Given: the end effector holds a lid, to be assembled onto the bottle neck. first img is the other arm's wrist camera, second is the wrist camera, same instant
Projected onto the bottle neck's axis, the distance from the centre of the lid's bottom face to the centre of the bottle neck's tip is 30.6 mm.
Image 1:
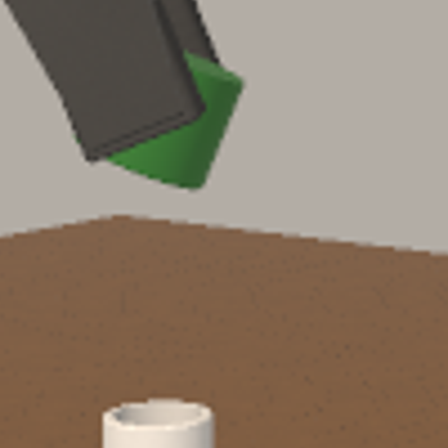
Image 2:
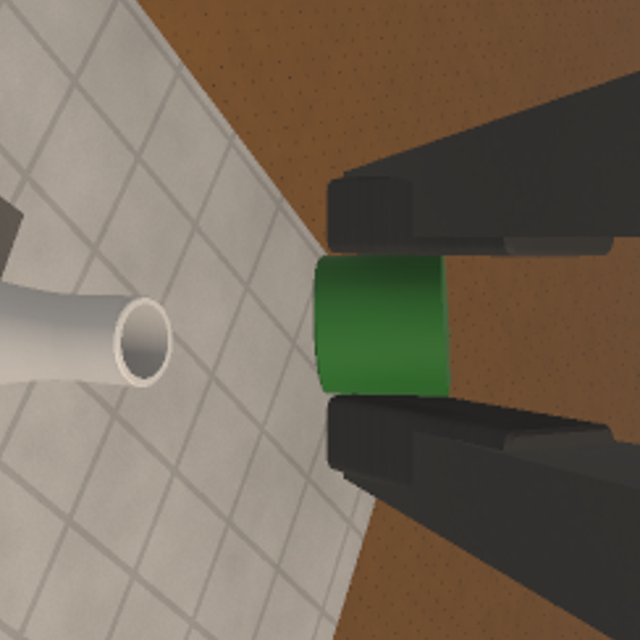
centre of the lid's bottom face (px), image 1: (138, 163)
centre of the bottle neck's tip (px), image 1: (157, 414)
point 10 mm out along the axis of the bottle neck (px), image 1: (155, 333)
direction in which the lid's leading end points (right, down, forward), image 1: [-0.37, 0.93, 0.01]
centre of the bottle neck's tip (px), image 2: (145, 341)
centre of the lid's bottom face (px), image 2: (322, 324)
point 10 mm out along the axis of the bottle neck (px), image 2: (200, 344)
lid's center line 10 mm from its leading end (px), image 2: (407, 324)
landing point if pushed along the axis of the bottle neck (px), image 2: (134, 317)
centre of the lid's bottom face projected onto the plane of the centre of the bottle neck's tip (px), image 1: (143, 406)

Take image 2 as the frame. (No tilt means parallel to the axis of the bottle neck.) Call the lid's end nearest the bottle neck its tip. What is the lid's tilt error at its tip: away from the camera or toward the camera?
The tip is off by 23° toward the camera.

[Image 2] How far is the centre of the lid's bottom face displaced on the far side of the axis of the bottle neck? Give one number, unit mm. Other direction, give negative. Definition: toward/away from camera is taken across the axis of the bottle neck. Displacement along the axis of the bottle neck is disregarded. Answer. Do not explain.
-2.6

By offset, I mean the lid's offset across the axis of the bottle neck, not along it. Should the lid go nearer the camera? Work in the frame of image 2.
No

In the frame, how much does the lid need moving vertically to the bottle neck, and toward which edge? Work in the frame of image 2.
3.5 mm, toward the bottom edge

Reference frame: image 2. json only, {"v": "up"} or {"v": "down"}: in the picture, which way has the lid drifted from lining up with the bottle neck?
{"v": "up"}
